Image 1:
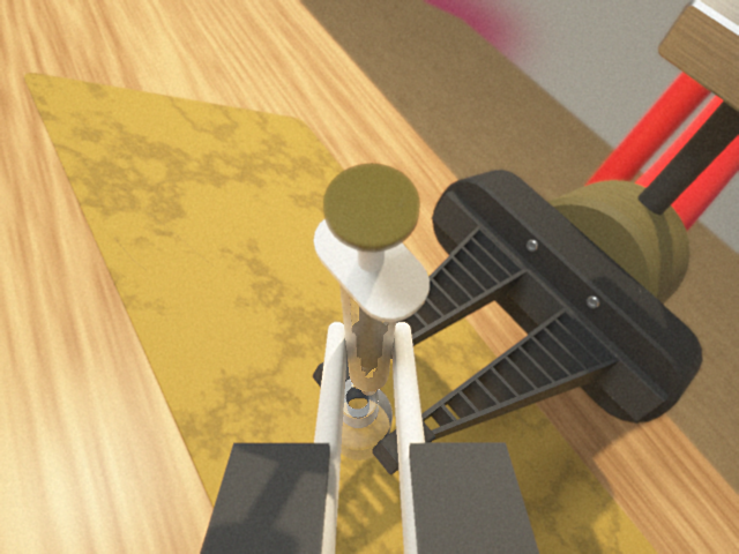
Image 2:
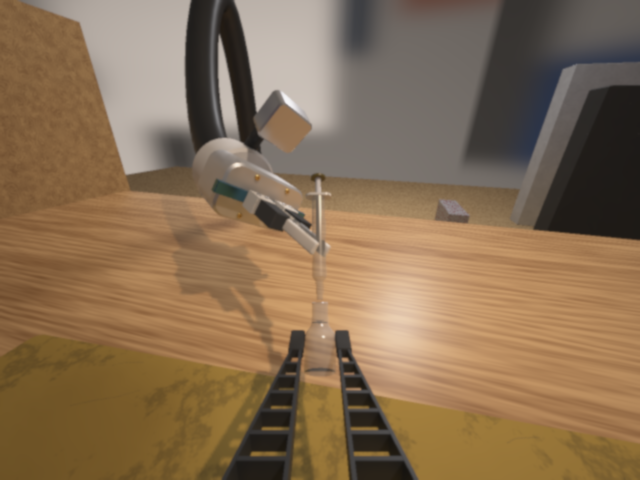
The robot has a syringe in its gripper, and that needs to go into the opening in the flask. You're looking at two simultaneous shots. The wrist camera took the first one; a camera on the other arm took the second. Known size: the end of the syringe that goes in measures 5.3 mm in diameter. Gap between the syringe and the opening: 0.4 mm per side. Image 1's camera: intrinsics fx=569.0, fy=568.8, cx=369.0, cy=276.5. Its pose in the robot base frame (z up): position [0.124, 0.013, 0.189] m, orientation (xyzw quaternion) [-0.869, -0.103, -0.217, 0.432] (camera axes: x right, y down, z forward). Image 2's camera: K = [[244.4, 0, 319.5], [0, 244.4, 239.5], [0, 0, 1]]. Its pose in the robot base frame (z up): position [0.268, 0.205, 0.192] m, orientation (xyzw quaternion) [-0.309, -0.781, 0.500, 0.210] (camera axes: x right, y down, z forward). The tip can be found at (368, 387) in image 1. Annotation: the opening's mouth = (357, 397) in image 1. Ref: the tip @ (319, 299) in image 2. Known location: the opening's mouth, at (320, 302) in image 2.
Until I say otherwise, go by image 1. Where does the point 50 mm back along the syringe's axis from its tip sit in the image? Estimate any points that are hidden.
(369, 320)
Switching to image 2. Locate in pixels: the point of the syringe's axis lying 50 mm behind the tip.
(318, 227)
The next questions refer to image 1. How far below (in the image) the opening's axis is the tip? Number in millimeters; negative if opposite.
-2.2
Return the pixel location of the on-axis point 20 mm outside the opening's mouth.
(356, 376)
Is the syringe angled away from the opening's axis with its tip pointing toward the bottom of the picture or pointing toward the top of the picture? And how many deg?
Up, 1.0°
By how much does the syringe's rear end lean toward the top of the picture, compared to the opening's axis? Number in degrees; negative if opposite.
-1.0
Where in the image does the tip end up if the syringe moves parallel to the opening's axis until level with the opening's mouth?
(368, 388)
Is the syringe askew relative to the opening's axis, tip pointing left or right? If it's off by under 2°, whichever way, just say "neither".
neither
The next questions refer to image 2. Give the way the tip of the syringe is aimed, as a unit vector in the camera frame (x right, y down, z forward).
[0.02, 0.97, -0.25]
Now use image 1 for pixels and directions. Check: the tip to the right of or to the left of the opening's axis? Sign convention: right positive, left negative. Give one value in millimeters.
+2.9
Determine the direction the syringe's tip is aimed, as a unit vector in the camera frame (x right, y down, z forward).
[0.00, 0.42, 0.91]
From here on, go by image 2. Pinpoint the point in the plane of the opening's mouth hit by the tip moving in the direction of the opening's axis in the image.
(319, 302)
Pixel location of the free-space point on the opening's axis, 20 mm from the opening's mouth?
(320, 272)
